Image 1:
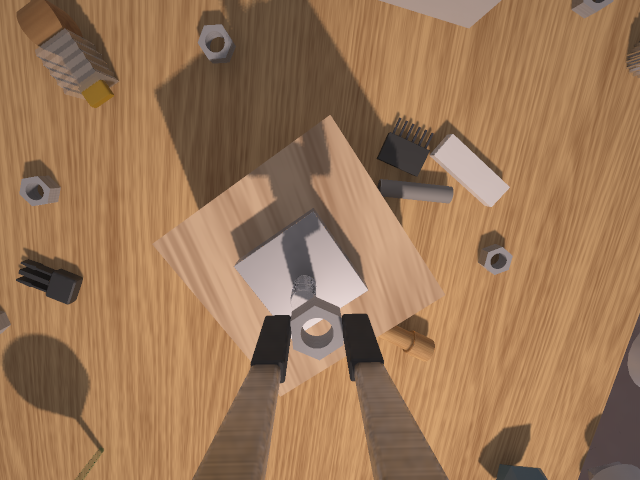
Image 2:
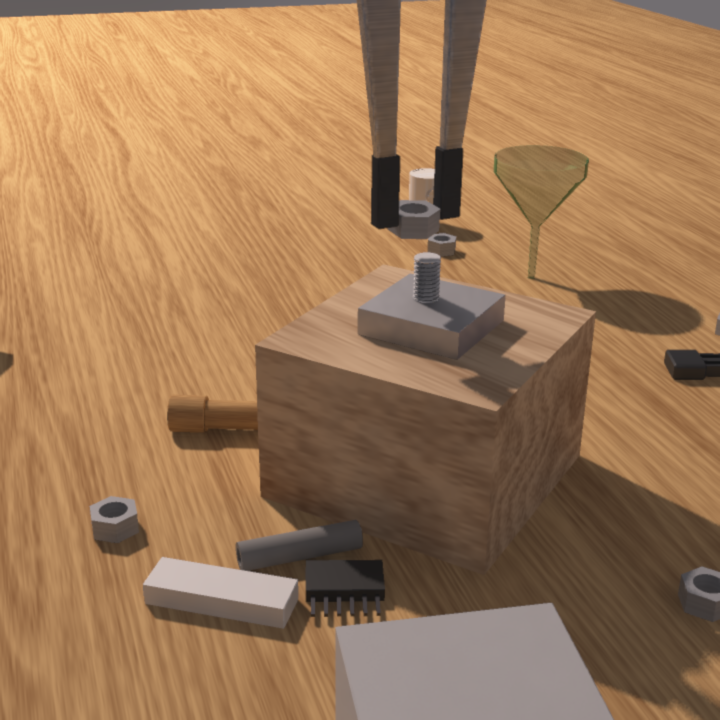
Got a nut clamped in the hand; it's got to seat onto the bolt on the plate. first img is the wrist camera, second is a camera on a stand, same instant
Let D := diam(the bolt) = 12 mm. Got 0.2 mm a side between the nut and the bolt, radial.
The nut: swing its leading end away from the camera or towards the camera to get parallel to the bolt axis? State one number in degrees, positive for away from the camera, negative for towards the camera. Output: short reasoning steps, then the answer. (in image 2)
If it were straight, the nut would be seen about 71° from end-on
It's seen about 68° from end-on
Its rear end leans 71 - 68 = 3° towards the camera, so its leading end points away from the camera
So: -3
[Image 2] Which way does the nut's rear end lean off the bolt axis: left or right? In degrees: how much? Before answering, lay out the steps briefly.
Leading end at [413, 230]
10 mm back along its center line: [414, 208]
If it were straight, that would be at [413, 208]
The difference has a component of 0.4 px right
At about 2.36 px/mm, that's 0.4 / 2.36 = 0.2 mm
Its rear end leans asin(0.2 / 10) = 1° that way, so its leading end points left
So: Right, 1°
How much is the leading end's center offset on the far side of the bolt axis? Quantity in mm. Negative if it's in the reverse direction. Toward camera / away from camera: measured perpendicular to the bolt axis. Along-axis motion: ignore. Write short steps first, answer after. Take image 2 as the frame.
Image 2: leading end at [413, 230], bolt at [427, 256]
Image 1: leading end at [316, 321], bolt at [303, 302]
Let g be the gap along the axis, d the offset away from image 2's camera, and s the offset to the right in image 2
s ≈ -6.6 mm
In image 2 it looks 11.0 mm out along the axis: 0.94 g + 0.35 d = 11.0
In image 1 it looks 7.4 mm out along the axis: 0.41 g + 0.83 d - 0.37 s = 7.4
Solving: g = 11.6 mm, d = 0.2 mm
So: 0.2
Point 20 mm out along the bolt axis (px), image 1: [301, 324]
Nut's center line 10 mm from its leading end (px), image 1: [317, 333]
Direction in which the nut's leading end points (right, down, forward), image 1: [-0.02, -0.18, 0.98]
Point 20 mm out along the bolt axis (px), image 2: [429, 212]
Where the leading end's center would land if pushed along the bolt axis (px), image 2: [412, 256]
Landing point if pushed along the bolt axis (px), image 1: [316, 309]
